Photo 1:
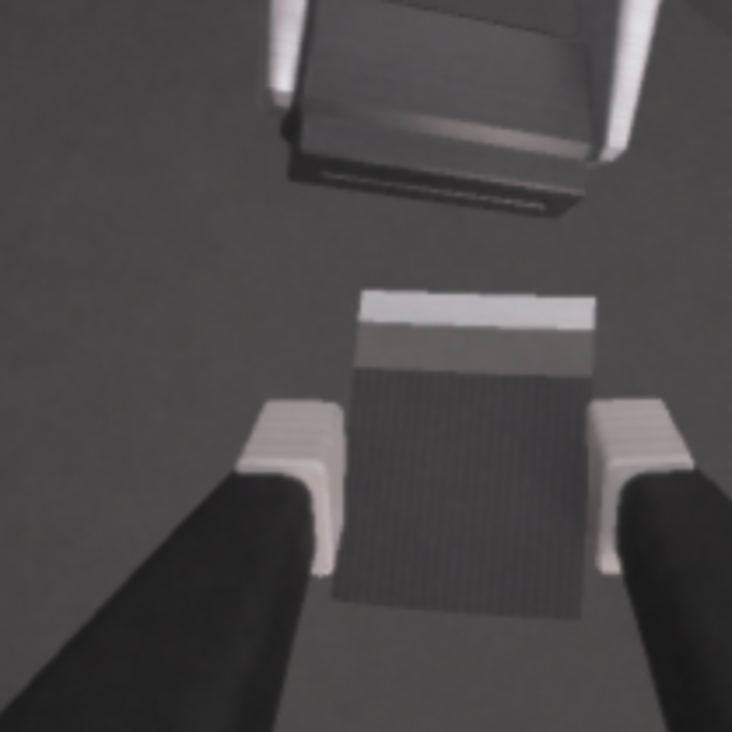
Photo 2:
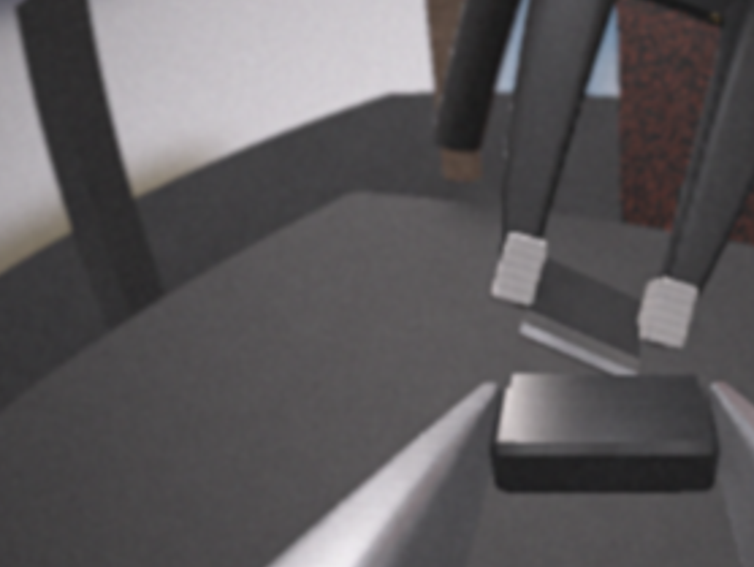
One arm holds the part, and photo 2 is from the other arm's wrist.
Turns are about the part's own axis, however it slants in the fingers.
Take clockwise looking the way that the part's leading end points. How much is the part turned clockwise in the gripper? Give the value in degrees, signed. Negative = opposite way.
-7
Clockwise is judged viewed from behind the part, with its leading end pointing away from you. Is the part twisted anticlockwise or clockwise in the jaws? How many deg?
Anticlockwise, 7°
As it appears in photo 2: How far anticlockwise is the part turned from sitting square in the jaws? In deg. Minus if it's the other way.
-7
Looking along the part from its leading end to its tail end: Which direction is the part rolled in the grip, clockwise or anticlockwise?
Clockwise
